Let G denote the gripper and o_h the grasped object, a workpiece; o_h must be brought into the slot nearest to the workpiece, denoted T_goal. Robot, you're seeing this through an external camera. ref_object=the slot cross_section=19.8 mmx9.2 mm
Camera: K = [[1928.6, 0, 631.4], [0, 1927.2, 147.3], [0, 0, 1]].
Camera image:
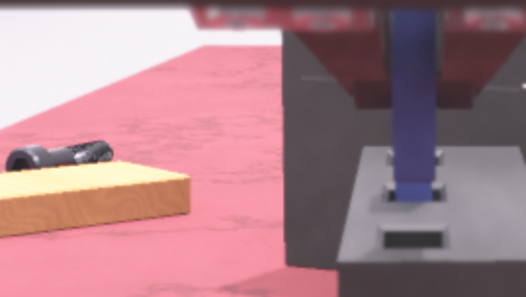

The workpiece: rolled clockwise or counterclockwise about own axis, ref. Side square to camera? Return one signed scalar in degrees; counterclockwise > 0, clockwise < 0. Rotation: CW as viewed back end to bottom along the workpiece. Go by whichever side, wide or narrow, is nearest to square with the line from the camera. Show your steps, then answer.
Across its bottom, its midline runs from x=397, y=174 to x=432, y=174
Square to the camera, that would run from x=397, y=174 to x=432, y=174
So it's rolled about 0°
=> 0
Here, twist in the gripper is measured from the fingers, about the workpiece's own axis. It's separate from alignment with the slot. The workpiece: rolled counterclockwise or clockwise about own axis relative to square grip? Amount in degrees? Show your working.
Across its bottom, its midline runs from x=397, y=174 to x=432, y=174
Square in the fingers, that would run from x=397, y=174 to x=432, y=174
So it's rolled about 0°
=> 0°
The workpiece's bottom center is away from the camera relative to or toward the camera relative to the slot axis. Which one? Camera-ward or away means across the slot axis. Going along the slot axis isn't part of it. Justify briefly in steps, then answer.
Bottom at x=414, y=174, slot at x=412, y=235
Gap along the axis ≈ 10.8 mm
Pushed straight in, it lands at x=415, y=246
Its miss has a component of 10.4 px toward the camera
Scale that way ≈ 1.21 px/mm
Offset = 10.4 / 1.21 = 8.6 mm
=> toward
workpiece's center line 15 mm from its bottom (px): x=414, y=73
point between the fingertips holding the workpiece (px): x=414, y=71
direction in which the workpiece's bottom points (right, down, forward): [-0.01, 0.99, 0.13]
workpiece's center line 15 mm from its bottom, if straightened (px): x=414, y=73
